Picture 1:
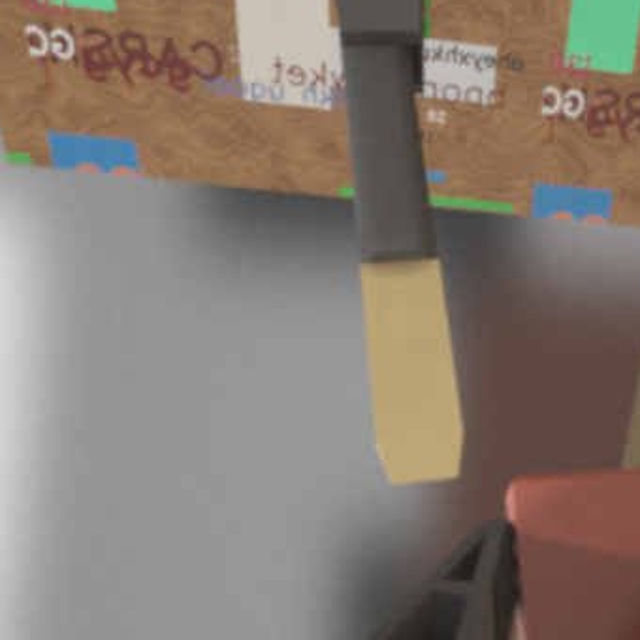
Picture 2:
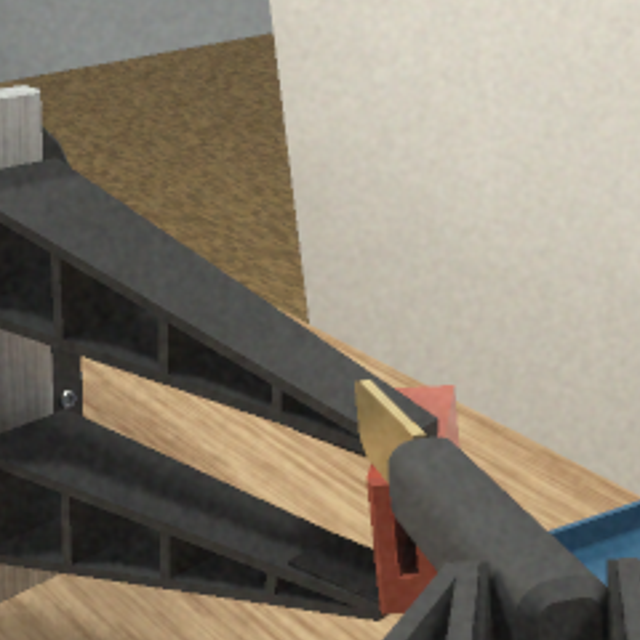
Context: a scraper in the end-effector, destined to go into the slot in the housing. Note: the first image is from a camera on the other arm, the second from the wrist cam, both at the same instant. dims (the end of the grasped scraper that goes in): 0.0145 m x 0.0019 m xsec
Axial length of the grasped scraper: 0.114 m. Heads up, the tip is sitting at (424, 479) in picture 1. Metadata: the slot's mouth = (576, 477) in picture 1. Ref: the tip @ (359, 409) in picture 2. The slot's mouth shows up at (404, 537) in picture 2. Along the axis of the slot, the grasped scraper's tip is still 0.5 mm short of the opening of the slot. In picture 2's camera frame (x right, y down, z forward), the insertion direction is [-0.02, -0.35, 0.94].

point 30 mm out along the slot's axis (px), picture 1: (560, 315)
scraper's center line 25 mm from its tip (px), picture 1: (410, 357)
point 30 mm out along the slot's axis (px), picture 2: (390, 604)
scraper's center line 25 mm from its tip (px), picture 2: (391, 443)
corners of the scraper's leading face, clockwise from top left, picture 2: (354, 381), (359, 380), (364, 437), (359, 437)
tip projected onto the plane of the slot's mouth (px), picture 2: (359, 408)
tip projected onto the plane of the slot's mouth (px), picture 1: (424, 482)
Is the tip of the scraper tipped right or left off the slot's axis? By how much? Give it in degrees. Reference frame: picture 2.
17.0 degrees left
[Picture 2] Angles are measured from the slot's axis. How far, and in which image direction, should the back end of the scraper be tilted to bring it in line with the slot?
17.0° to the left
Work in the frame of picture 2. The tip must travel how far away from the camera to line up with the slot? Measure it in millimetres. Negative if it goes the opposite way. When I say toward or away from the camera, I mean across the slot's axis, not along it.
+22.7
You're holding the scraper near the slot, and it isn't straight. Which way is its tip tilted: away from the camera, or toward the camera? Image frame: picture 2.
away
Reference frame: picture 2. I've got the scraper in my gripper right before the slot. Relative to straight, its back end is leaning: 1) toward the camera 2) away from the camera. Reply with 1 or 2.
1
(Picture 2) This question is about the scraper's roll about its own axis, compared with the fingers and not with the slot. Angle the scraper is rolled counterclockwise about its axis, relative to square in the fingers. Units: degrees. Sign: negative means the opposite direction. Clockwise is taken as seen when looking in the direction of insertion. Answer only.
+2.2
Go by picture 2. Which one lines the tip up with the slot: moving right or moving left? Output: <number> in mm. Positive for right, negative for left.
+14.7
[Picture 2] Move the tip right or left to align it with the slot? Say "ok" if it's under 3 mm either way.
right
